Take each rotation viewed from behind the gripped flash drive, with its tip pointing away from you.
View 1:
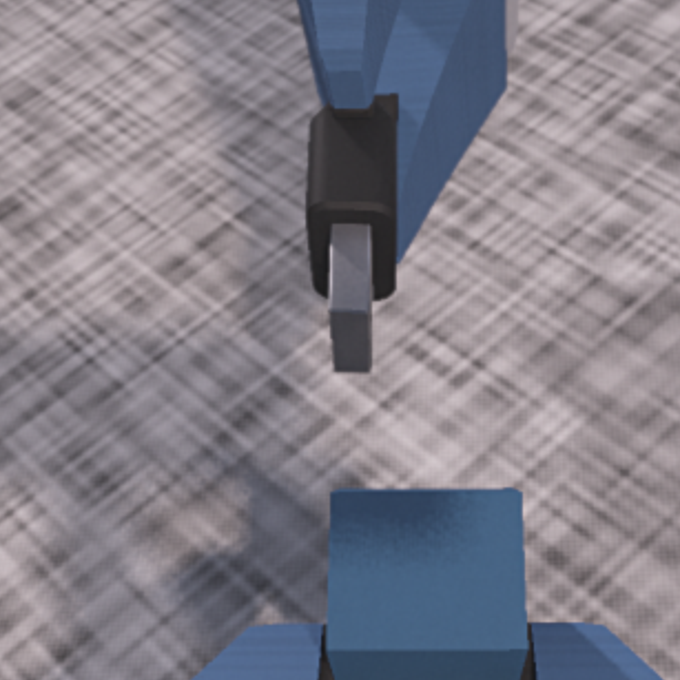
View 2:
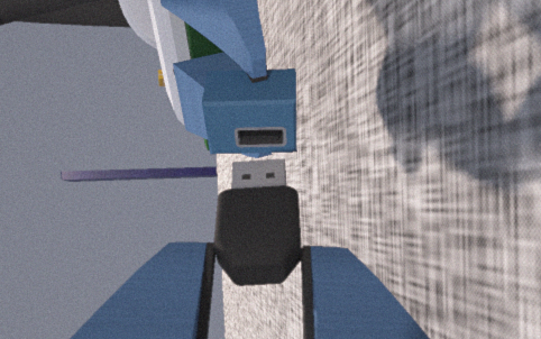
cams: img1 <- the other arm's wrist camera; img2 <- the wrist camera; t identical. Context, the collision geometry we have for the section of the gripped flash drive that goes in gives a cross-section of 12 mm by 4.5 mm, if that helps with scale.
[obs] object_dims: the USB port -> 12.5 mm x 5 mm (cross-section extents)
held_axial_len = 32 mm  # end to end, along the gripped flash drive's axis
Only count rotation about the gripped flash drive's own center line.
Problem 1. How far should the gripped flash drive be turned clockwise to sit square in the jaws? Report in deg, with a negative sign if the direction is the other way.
7
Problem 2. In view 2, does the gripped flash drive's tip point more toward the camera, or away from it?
Away
